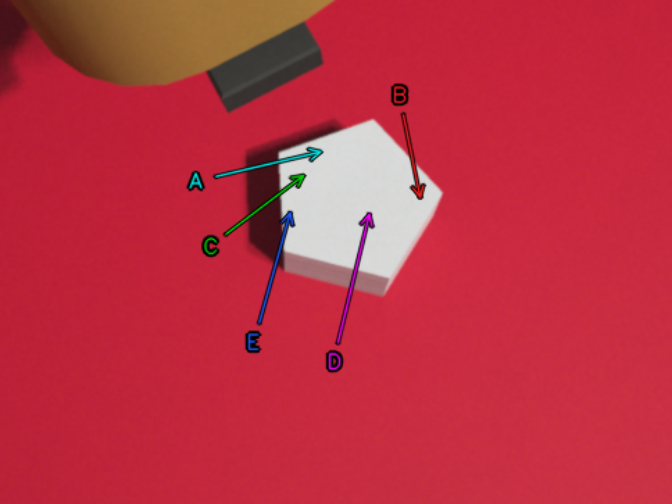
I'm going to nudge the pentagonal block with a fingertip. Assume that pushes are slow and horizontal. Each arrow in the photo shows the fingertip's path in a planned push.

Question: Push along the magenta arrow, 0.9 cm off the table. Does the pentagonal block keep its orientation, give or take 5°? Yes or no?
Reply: No
